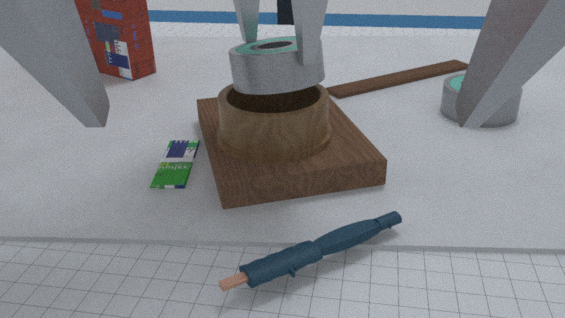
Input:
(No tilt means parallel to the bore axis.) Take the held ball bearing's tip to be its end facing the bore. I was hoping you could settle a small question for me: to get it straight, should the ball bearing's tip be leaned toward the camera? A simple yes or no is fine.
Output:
No

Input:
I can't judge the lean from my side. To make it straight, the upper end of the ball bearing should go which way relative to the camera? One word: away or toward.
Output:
toward

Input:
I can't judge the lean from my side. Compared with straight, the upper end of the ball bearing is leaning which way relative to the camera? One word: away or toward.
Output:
away

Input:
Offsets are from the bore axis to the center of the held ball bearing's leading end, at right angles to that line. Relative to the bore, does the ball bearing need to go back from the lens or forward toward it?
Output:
Forward toward the lens, 5 mm.

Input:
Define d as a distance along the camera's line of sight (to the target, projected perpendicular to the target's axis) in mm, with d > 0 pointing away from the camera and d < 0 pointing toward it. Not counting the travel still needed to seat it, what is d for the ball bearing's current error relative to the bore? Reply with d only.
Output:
5

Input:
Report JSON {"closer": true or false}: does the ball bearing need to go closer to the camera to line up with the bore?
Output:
{"closer": true}

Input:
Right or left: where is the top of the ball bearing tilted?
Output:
left

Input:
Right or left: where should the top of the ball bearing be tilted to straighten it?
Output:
right

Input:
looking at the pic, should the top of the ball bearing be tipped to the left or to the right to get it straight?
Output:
right

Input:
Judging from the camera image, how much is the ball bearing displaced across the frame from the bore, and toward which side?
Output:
3 mm toward the right

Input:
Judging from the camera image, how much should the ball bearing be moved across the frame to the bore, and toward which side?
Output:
3 mm toward the left
